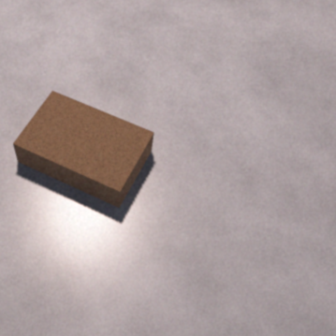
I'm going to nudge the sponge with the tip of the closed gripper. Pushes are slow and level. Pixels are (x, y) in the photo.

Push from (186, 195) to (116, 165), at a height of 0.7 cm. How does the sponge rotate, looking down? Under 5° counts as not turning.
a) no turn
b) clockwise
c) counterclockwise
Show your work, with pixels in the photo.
In the photo, it goes mostly left.
The center of mass is at (84, 147).
The push's line passes through the center of mass.
Pushing left, through the center of mass, slides it with almost no turn.
Answer: a
